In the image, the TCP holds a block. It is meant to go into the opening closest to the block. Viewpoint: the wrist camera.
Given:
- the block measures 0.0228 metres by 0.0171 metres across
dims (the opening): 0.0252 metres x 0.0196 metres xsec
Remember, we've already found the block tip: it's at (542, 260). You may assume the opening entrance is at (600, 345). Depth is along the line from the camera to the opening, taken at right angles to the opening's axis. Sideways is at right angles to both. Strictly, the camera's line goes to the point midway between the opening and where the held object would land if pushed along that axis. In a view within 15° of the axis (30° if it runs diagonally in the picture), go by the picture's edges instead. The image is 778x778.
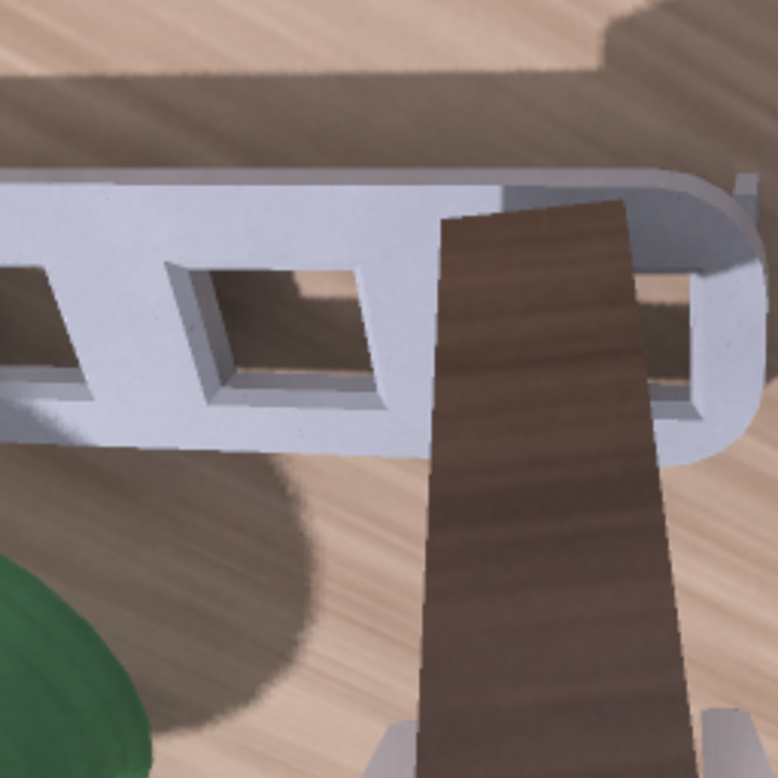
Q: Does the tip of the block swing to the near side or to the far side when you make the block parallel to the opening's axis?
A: Far side
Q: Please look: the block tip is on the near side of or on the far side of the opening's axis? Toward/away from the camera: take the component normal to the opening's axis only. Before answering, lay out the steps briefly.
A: Tip at (542, 260), opening at (600, 345)
Gap along the axis ≈ 4.8 mm
Pushed straight in, it lands at (549, 247)
Its miss has a component of 67.8 px to the near side
Scale that way ≈ 6.58 px/mm
Offset = 67.8 / 6.58 = 10.3 mm
Answer: Near side
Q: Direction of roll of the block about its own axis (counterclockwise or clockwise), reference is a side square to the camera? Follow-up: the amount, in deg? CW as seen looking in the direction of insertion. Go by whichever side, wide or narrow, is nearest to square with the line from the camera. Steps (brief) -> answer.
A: Across its tip, its midline runs from (458, 269) to (625, 251)
Square to the camera, that would run from (457, 263) to (625, 258)
So it's rolled about 6° counterclockwise
Answer: Counterclockwise, 6 deg
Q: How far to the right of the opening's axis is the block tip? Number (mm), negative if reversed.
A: -11.7
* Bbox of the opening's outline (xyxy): [505, 278, 690, 408]
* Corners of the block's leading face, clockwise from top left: (445, 219), (620, 200), (630, 298), (470, 315)
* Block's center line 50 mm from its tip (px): (557, 581)
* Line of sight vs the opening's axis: 28 deg
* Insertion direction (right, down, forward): [0.13, -0.55, 0.83]
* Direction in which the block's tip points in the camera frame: [-0.09, -0.78, 0.62]
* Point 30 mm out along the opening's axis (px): (559, 458)
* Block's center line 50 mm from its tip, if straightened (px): (429, 467)
